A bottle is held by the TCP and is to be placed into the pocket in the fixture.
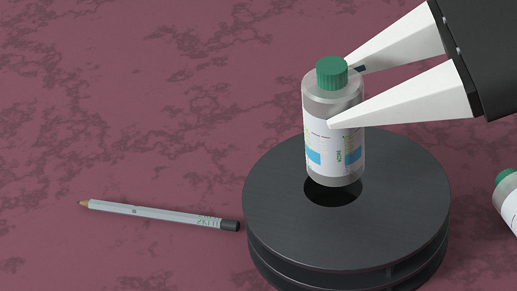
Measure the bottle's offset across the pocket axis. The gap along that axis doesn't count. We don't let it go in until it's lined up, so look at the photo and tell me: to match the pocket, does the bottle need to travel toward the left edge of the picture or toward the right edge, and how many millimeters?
Toward the left edge, 2.3 mm
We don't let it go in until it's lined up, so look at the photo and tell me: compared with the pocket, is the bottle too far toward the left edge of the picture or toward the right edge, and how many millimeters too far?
Toward the right edge, 2.3 mm
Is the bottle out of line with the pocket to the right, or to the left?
right
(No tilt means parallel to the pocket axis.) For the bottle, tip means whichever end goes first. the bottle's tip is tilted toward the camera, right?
no
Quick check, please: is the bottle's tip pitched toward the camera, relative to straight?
No
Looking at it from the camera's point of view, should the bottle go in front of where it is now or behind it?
behind
